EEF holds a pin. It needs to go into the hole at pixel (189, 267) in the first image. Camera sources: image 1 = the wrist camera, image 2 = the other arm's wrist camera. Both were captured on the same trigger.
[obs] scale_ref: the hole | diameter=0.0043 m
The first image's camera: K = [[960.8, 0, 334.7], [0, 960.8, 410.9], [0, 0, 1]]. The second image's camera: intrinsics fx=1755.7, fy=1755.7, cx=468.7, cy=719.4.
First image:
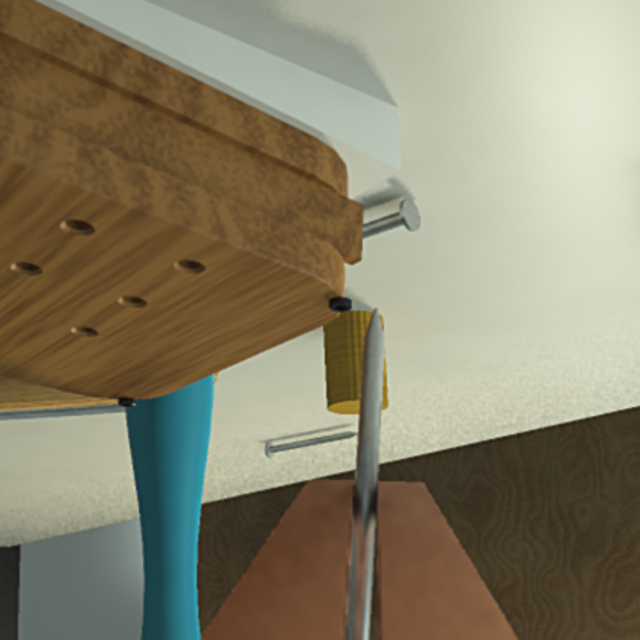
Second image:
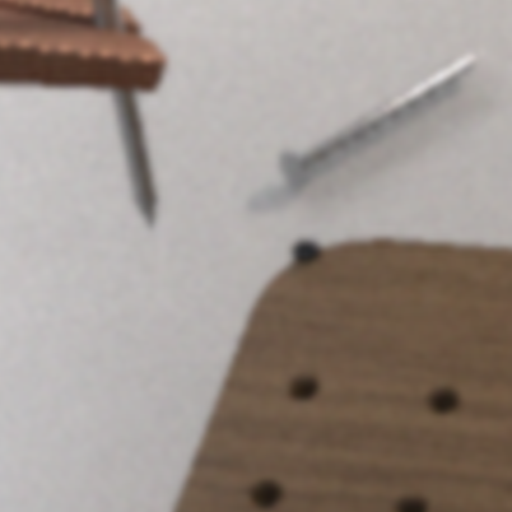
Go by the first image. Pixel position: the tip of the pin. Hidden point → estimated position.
(376, 308)
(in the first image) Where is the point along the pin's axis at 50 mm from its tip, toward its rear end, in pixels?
(358, 620)
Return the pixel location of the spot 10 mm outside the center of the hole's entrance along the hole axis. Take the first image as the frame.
(185, 319)
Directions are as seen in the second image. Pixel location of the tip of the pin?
(151, 228)
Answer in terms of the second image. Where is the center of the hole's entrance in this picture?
(303, 387)
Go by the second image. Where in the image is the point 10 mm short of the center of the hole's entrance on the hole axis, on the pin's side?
(292, 336)
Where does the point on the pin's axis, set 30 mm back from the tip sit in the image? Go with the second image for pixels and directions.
(115, 52)
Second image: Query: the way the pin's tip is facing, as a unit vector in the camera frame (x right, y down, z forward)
[0.02, 0.57, 0.82]
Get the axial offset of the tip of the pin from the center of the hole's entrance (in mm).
10.4 mm
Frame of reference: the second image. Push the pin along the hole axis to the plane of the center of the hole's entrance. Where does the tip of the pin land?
(166, 281)
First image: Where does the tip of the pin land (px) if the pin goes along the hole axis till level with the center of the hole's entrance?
(377, 250)
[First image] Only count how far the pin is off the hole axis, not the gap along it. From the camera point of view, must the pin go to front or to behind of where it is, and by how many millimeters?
To behind, 11.1 mm
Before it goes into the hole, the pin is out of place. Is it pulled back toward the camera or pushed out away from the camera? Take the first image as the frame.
Pulled back
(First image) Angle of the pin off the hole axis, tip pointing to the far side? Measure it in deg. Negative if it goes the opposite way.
-3
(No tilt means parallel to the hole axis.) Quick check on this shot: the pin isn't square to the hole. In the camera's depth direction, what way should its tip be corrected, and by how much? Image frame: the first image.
Away from the camera, 3°
